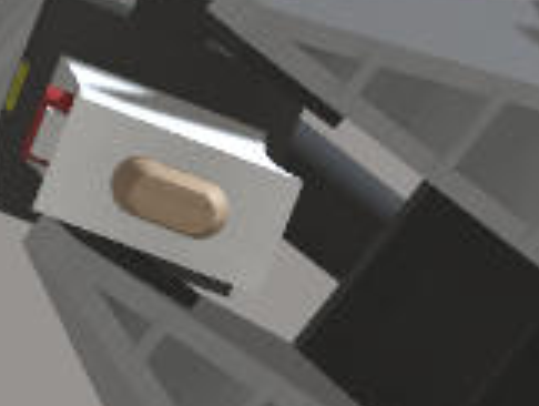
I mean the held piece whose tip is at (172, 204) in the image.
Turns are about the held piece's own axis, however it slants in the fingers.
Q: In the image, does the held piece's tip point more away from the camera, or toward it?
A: Toward
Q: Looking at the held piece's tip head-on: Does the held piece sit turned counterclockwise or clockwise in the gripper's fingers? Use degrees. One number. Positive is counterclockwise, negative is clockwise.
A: +17.3
